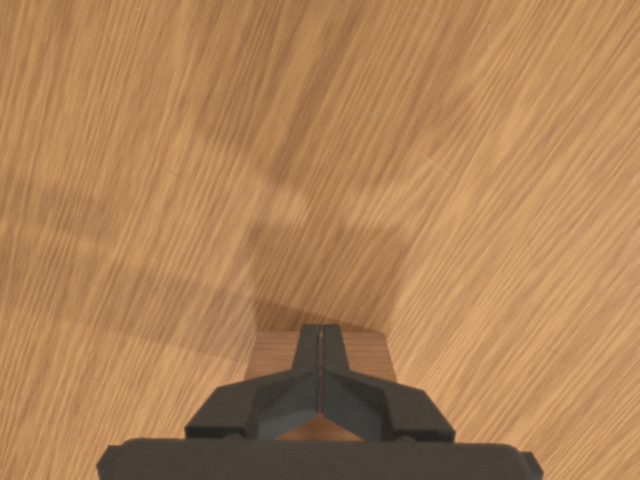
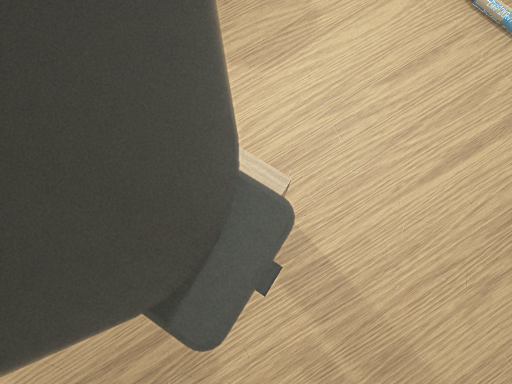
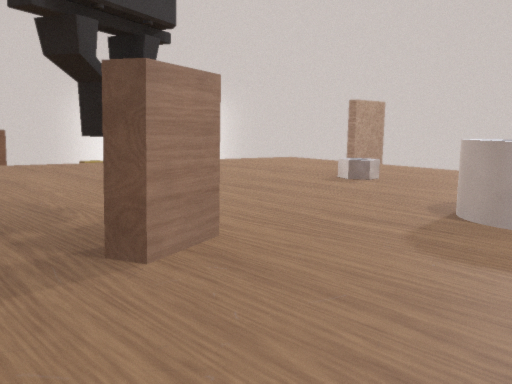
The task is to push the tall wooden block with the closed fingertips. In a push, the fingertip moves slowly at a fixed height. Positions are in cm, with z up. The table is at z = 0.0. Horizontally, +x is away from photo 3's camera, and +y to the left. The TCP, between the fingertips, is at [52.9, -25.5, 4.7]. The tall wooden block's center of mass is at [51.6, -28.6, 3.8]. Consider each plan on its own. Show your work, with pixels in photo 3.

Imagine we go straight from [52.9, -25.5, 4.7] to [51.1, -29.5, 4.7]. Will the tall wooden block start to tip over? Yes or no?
Center of mass: [167, 158]
Path: [104, 136] to [187, 139]
The push is 4.7 cm up, and the edge of the base is 1.0 cm past the center of mass.
Tipping takes table friction over about 0.2, and most tables have more.
Answer: Yes

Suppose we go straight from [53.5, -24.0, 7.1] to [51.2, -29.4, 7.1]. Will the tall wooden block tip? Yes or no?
Center of mass: [167, 158]
Path: [75, 83] to [184, 82]
The push is 7.1 cm up, and the edge of the base is 1.0 cm past the center of mass.
Tipping takes table friction over about 0.1, and most tables have more.
Answer: Yes
